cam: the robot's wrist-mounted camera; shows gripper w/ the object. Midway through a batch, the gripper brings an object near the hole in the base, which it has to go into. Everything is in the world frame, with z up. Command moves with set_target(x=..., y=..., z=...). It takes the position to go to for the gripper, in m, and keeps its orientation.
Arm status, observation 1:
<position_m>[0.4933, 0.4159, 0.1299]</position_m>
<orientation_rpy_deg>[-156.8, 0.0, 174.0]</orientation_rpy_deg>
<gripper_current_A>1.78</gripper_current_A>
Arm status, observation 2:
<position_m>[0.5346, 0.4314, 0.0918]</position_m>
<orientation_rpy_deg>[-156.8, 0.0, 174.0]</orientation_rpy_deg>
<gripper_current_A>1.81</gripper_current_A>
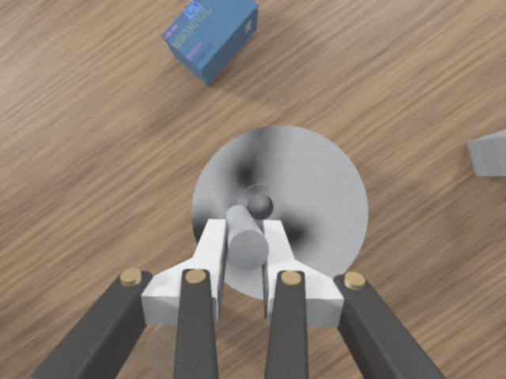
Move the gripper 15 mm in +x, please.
set_target(x=0.5496, y=0.4314, z=0.0918)
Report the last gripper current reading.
1.81 A
